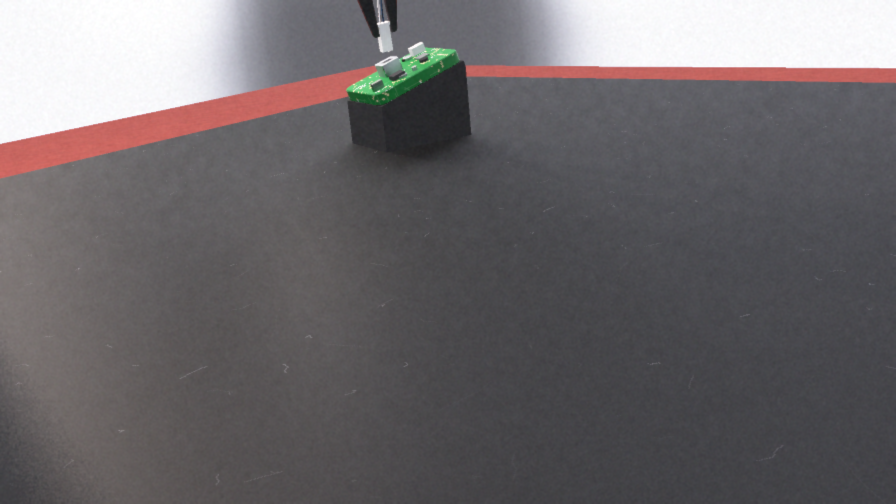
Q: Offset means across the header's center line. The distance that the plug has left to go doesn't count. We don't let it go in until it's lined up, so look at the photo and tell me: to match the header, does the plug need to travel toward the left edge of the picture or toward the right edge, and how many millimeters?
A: Toward the left edge, 3 mm
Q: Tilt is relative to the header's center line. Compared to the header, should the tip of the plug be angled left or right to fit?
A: Right.
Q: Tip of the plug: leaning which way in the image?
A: Left
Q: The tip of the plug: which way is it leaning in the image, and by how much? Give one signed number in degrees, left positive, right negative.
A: 12.6°
